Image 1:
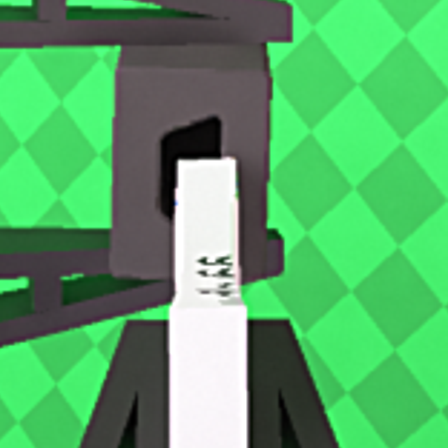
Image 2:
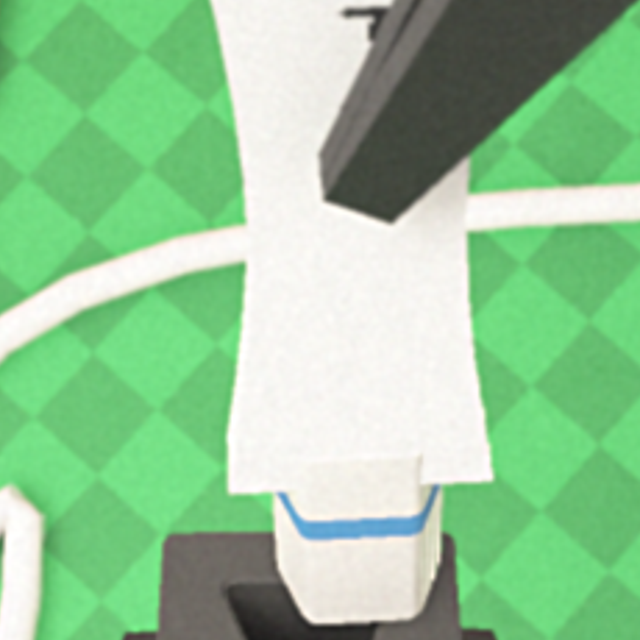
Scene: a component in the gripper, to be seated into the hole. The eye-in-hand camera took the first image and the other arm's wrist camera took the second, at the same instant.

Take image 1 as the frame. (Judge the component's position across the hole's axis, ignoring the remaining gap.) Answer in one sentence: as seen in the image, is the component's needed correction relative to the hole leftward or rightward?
Its needed correction is leftward.

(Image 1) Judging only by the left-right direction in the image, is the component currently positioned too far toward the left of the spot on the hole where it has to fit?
No

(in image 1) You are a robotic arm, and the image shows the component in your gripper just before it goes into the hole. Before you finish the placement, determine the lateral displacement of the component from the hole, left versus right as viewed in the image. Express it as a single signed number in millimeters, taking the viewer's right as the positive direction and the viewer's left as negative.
+2 mm

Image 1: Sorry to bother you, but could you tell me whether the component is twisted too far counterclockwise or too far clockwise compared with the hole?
Counterclockwise

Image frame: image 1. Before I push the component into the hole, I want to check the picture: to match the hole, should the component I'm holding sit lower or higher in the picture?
higher

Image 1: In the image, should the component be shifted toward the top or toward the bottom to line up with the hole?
Toward the top

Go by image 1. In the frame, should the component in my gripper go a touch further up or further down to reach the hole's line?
up
